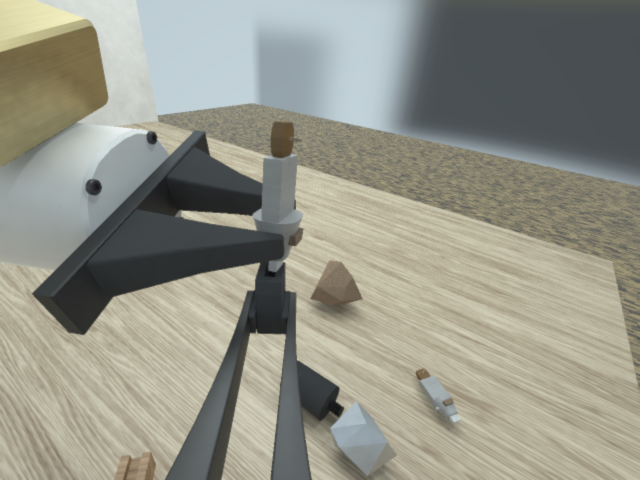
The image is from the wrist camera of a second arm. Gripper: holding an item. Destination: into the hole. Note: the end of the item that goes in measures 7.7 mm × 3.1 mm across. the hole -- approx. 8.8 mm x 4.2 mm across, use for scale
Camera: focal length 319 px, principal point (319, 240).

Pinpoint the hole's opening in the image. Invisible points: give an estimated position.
(271, 270)
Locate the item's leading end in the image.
(275, 267)
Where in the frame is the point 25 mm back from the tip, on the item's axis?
(279, 206)
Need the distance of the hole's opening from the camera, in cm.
12.7 cm
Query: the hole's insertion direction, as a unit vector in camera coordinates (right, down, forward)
[-0.05, 0.90, 0.44]
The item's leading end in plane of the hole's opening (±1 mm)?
yes
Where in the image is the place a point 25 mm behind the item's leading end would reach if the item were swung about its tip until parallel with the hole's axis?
(275, 207)
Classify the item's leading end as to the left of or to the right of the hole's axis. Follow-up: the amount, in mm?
right, 2 mm
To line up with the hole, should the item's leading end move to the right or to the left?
left
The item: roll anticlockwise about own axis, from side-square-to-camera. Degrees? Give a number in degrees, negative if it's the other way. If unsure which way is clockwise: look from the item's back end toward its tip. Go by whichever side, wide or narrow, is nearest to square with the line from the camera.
-19
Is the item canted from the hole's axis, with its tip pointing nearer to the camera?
yes
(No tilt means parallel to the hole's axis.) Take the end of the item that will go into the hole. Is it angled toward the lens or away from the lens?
Toward the lens
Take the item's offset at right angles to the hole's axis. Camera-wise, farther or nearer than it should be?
Farther
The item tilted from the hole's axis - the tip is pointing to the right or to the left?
left
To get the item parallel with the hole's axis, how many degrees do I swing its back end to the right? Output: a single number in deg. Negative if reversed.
-3
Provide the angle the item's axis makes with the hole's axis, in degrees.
5°
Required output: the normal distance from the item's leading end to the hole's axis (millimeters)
3 mm
